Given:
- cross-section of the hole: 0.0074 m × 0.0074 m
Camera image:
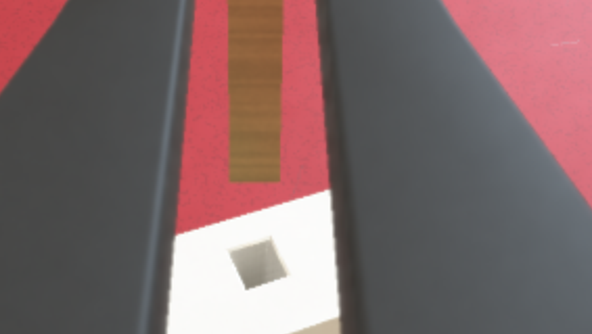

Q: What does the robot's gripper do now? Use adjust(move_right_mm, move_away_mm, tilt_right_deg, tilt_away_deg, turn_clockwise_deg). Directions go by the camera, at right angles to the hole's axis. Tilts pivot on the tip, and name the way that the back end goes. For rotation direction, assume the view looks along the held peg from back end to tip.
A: adjust(2.9, 1.9, 6, -5, -24)
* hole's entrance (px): (258, 262)
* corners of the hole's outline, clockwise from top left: (228, 250), (269, 237), (288, 274), (245, 288)
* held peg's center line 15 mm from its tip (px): (255, 84)
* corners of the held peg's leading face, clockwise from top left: (230, 148), (278, 148), (279, 183), (229, 183)
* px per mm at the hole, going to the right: 6.3
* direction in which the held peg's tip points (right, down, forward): [-0.01, 0.86, 0.51]
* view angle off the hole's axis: 35°
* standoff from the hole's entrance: 25.3 mm
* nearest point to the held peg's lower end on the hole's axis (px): (276, 158)
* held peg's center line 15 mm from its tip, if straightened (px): (265, 93)
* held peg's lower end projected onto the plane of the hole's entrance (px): (238, 269)
